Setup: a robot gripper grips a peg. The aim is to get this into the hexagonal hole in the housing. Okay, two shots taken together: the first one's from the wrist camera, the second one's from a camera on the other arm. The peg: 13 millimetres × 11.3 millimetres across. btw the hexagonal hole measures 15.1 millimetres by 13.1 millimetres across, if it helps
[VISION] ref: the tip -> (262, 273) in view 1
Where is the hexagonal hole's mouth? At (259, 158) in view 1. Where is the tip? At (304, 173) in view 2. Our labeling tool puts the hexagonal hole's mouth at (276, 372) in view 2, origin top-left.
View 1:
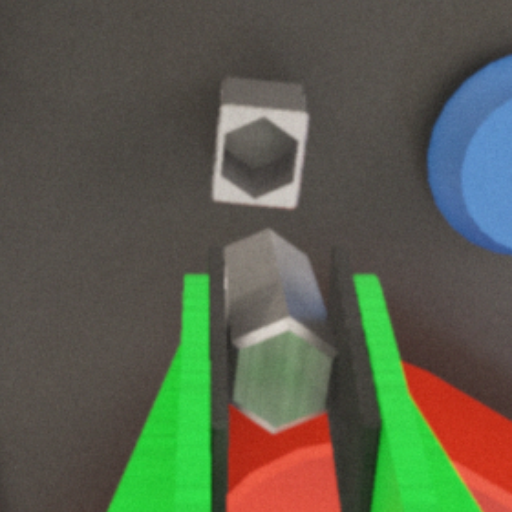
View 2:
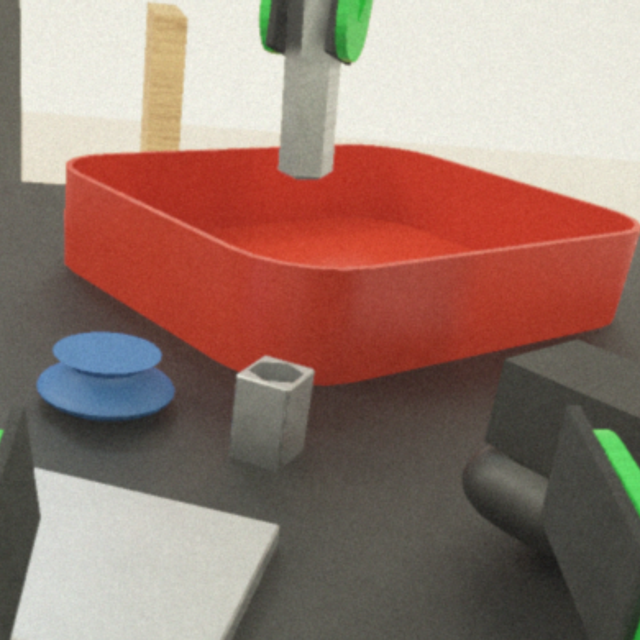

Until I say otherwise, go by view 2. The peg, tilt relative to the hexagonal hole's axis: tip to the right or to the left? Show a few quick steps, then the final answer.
Tip at (304, 173)
30 mm back along its center line: (314, 38)
If it were straight, that would be at (322, 37)
The difference has a component of 8.1 px to the left
At about 4.44 px/mm, that's 8.1 / 4.44 = 1.8 mm
Its rear end leans asin(1.8 / 30) = 3° that way, so its tip points to the right
Answer: right
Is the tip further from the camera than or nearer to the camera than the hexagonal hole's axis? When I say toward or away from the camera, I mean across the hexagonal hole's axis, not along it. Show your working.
View 2: tip at (304, 173), hexagonal hole at (276, 372)
View 1: tip at (262, 273), hexagonal hole at (259, 158)
Let g be the gap along the axis, d the offset away from view 2's camera, and s the offset to the right in view 2
s ≈ 0.7 mm
In view 2 it looks 48.0 mm out along the axis: 0.93 g + 0.38 d = 48.0
In view 1 it looks 15.4 mm out along the axis: 0.26 g + 0.94 d + 0.23 s = 15.4
Solving: g = 50.7 mm, d = 2.2 mm
Answer: further
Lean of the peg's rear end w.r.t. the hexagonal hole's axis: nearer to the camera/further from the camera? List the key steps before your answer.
If it were straight, the peg would be seen about 79° from end-on
It's seen about 74° from end-on
Its rear end leans 79 - 74 = 5° nearer to the camera, so its tip points further from the camera
Answer: nearer
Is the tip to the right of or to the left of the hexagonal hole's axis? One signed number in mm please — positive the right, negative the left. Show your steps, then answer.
Tip at (304, 173), hexagonal hole at (276, 372)
Gap along the axis ≈ 51.1 mm
Pushed straight in, it lands at (279, 369)
Its miss has a component of 2.7 px to the right
Scale that way ≈ 3.76 px/mm
Offset = 2.7 / 3.76 = 0.7 mm
Answer: 0.7
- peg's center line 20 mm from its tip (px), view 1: (270, 319)
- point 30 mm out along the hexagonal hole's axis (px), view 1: (261, 211)
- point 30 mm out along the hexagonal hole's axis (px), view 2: (290, 261)
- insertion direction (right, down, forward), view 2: [-0.10, 0.86, 0.49]
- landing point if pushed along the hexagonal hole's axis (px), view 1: (258, 169)
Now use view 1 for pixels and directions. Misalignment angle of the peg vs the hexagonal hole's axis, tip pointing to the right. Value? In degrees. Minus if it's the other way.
-2
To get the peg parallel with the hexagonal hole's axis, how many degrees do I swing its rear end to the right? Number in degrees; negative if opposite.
-2
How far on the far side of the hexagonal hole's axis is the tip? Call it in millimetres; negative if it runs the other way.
2.0
